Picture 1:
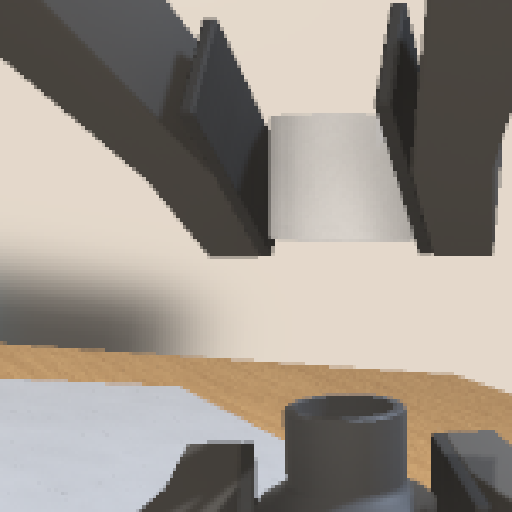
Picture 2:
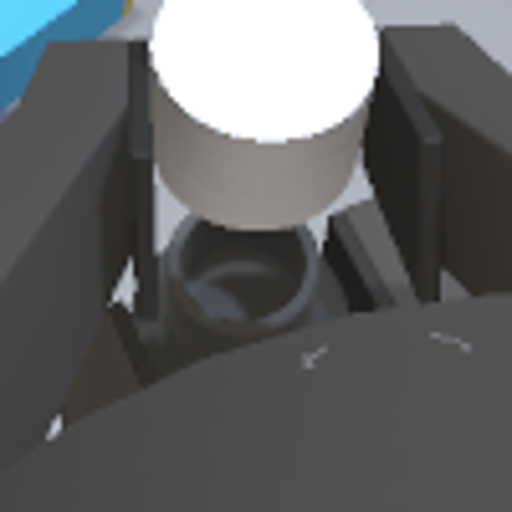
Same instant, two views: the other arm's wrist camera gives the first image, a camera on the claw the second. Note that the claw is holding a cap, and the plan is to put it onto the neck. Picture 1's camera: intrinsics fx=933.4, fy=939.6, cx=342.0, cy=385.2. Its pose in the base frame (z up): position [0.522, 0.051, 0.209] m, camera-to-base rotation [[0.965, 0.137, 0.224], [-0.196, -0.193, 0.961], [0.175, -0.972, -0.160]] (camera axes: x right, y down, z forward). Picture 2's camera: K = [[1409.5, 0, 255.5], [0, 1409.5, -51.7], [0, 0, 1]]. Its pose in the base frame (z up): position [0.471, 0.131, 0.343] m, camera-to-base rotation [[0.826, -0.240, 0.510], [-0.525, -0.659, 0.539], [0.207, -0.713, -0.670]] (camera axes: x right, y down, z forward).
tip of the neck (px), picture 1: (344, 406)
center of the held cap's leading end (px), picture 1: (345, 238)
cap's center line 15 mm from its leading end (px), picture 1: (346, 148)
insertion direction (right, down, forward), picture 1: [0.02, 0.98, 0.20]
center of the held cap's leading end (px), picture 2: (254, 140)
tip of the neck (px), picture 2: (243, 260)
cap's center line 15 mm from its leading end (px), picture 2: (262, 69)
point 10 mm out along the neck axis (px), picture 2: (245, 225)
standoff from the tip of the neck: 29 mm
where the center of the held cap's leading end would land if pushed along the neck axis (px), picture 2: (246, 253)
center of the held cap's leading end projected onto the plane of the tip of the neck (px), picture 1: (349, 404)
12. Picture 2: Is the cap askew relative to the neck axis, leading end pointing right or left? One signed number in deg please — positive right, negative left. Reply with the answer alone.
-2
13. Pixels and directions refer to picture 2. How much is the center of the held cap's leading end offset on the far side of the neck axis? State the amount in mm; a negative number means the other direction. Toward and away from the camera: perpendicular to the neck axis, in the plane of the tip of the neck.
1
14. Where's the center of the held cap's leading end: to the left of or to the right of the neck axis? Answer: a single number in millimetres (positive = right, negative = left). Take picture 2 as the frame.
0
